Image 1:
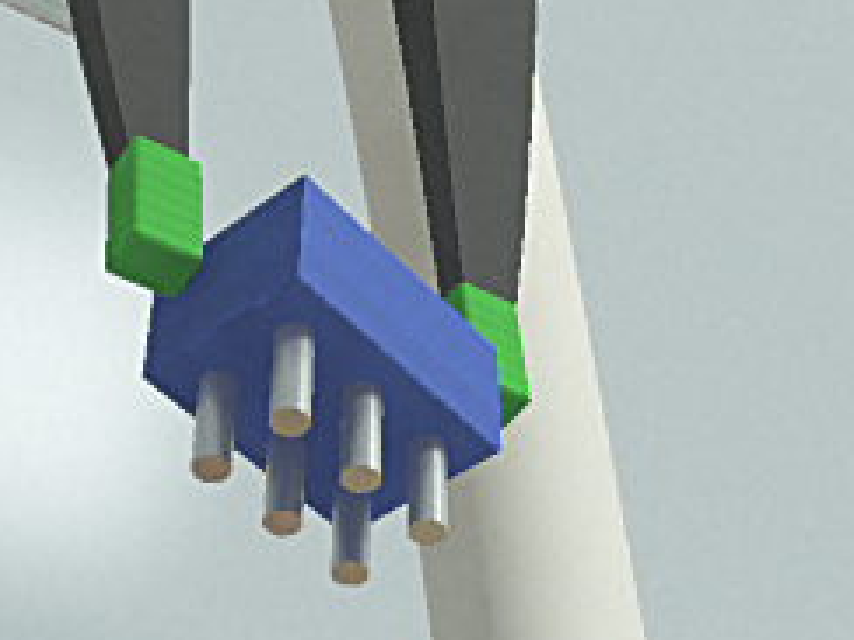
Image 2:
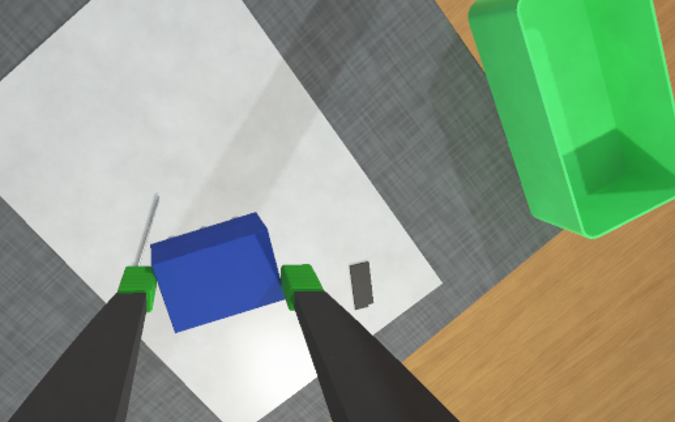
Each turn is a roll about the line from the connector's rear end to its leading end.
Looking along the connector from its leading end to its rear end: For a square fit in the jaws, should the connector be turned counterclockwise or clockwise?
Counterclockwise
